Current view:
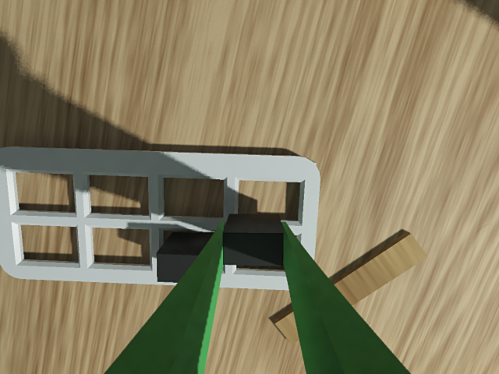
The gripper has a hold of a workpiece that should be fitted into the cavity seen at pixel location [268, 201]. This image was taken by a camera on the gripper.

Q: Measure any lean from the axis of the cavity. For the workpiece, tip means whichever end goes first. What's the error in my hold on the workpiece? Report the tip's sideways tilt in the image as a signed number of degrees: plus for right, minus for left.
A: 2°
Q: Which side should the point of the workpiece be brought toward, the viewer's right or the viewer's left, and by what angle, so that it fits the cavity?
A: The viewer's left, 2°
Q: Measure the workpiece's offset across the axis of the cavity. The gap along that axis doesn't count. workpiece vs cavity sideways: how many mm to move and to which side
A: 9.9 mm, right
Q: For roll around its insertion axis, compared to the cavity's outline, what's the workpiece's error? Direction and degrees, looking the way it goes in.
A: Counterclockwise 2°
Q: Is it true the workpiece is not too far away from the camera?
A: No
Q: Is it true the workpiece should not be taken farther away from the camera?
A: Yes
